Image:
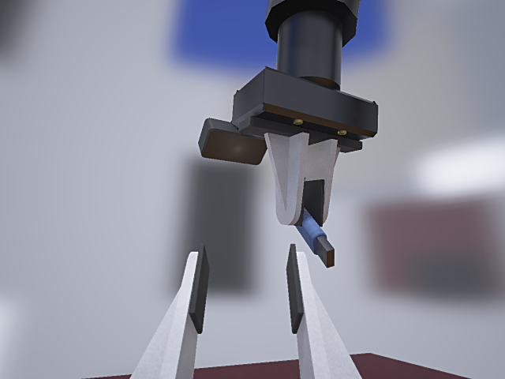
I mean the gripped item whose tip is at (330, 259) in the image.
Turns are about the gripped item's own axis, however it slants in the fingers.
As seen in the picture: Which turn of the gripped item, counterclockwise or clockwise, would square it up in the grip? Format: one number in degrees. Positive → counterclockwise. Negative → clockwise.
-25
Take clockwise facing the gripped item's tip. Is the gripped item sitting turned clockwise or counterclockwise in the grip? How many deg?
counterclockwise, 25 degrees
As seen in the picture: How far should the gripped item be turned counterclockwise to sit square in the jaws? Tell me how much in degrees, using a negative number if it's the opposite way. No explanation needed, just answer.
-25
